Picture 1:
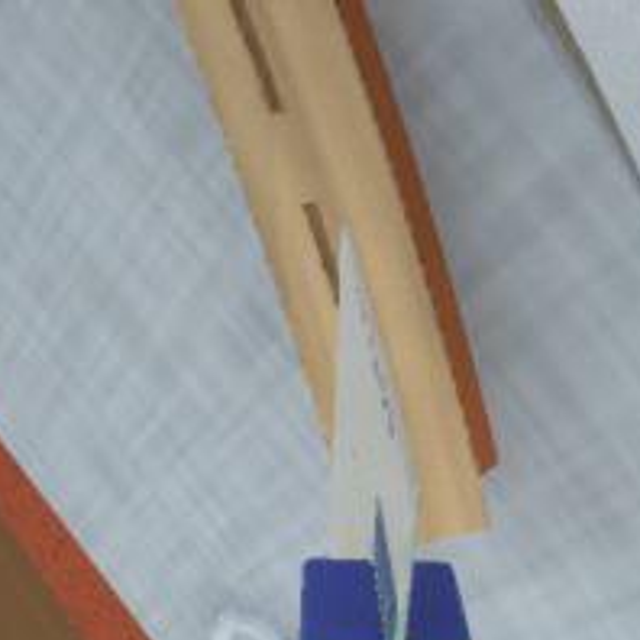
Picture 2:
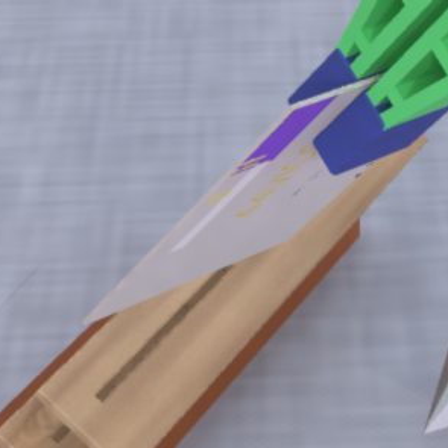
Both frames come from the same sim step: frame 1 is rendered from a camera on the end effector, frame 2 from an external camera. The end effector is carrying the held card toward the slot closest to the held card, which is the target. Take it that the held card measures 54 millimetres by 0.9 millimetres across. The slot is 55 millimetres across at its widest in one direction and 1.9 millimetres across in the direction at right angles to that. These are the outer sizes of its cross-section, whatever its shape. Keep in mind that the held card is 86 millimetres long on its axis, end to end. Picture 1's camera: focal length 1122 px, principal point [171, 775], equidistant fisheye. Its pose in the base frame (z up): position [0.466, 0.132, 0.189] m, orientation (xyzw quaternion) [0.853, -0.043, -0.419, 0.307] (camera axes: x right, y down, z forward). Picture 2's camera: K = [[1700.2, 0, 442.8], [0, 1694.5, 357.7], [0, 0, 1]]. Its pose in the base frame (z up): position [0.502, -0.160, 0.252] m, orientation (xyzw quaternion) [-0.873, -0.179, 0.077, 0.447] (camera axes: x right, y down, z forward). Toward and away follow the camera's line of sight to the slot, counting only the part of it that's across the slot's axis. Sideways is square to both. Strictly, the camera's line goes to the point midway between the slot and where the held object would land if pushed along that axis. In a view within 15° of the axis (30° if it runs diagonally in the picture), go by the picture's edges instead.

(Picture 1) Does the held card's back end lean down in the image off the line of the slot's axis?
yes
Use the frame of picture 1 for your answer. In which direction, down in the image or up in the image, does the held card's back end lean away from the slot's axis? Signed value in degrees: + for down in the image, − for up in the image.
9
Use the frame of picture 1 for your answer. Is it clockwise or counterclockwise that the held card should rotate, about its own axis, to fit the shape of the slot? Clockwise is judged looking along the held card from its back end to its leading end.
counterclockwise
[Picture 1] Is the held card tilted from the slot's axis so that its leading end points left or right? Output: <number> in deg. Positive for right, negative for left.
-3
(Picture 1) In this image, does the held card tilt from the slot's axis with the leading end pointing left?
yes
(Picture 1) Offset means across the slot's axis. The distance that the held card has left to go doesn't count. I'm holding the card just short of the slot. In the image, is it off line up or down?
down
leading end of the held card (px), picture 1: [338, 390]
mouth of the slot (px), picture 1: [357, 356]
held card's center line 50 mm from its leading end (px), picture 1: [362, 550]
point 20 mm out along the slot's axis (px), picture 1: [362, 383]
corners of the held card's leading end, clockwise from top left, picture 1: [340, 234], [346, 234], [334, 530], [329, 529]
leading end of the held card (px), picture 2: [189, 279]
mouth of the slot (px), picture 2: [169, 325]
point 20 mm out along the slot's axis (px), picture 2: [219, 278]
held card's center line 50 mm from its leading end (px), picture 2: [307, 165]
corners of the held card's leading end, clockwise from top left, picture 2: [87, 319], [280, 239], [282, 242], [89, 323]
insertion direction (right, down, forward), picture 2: [-0.61, 0.47, 0.64]
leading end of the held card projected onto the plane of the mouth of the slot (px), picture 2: [152, 315]
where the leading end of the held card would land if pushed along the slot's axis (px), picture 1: [336, 369]
